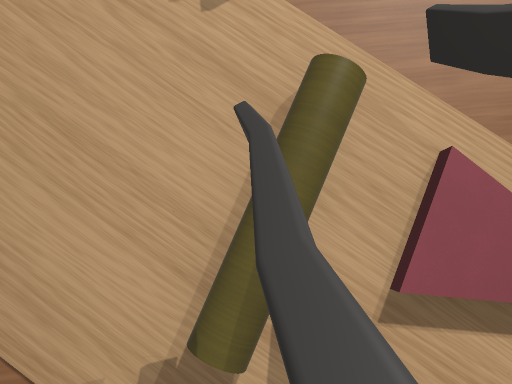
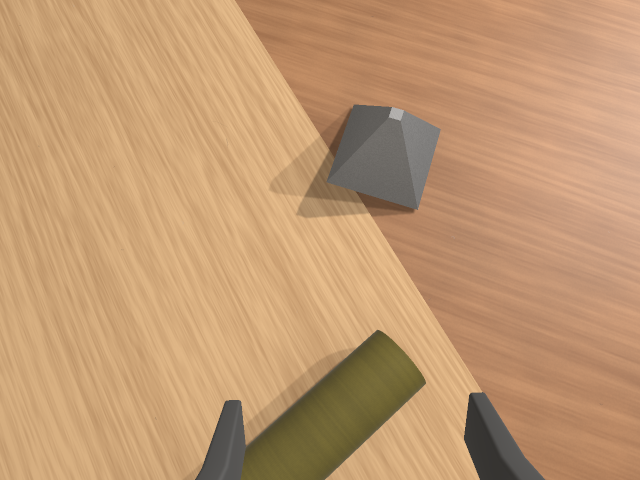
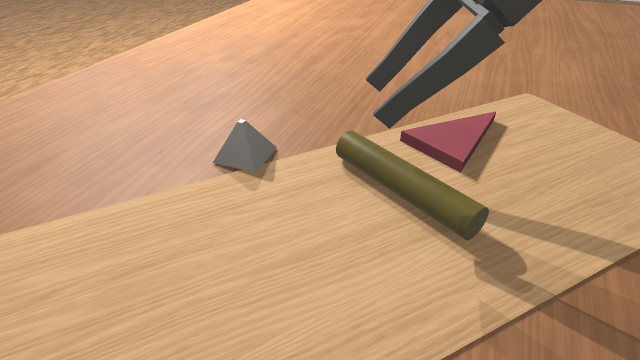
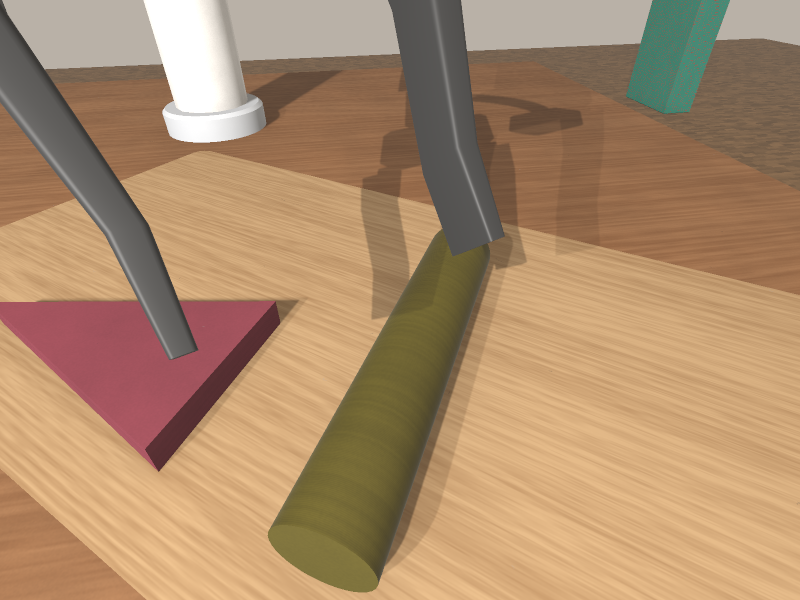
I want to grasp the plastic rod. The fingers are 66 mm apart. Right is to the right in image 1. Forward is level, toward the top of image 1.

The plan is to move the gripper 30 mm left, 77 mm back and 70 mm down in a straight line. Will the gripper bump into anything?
Yes
